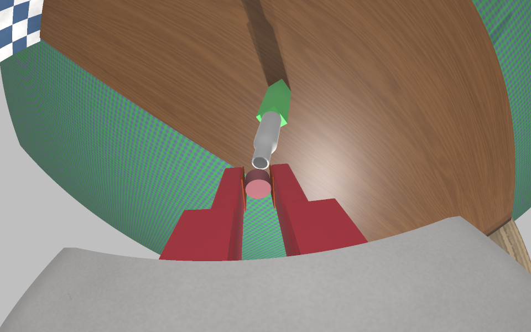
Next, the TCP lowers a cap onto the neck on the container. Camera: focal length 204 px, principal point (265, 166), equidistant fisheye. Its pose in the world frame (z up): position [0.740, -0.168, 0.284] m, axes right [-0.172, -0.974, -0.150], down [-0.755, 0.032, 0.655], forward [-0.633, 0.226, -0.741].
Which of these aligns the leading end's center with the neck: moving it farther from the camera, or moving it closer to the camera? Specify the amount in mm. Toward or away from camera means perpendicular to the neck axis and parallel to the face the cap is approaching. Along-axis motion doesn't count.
5.2 mm closer
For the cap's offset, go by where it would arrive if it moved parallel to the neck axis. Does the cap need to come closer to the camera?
Yes.
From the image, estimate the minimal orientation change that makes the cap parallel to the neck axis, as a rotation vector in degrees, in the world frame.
[-14, -3, 0]
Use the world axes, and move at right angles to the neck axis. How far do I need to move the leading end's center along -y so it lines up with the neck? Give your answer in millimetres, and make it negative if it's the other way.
1.1
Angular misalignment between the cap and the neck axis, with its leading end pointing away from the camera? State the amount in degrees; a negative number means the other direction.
8.5
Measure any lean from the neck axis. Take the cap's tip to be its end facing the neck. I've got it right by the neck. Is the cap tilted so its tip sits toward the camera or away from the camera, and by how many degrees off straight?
Tip away from the camera, 8.5°
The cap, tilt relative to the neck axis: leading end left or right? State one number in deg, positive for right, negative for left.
-11.6
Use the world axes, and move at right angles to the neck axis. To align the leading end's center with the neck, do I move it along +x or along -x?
+x
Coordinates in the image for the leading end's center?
(257, 178)
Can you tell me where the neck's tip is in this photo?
(260, 163)
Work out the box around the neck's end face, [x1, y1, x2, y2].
[251, 156, 269, 169]
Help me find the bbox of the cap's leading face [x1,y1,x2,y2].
[245, 168, 269, 187]
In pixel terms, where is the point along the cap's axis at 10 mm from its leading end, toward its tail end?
(258, 187)
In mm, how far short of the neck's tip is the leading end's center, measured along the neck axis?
11.6 mm
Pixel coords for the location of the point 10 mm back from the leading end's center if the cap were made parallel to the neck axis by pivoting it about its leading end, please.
(255, 188)
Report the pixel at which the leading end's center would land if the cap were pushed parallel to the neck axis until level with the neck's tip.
(260, 168)
